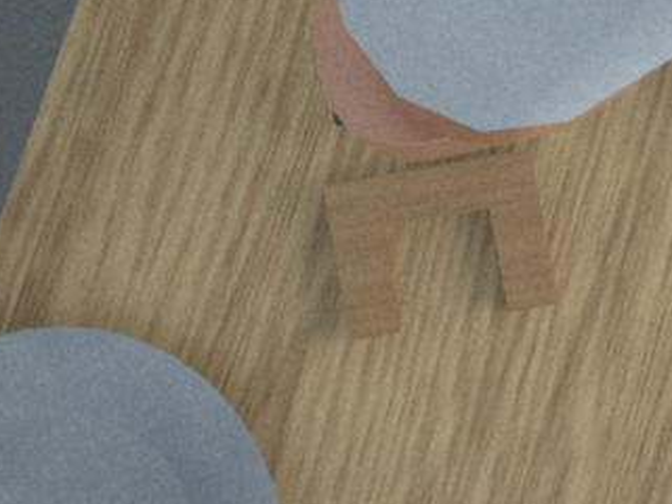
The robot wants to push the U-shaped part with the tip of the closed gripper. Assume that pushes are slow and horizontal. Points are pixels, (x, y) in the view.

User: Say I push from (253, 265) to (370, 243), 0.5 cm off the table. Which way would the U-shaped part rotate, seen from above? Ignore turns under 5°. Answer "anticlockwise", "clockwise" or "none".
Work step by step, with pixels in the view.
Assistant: In the view, it goes mostly right.
The center of mass is at (438, 230).
The push's line passes through the center of mass.
Pushing right, through the center of mass, slides it with almost no turn.
Answer: none
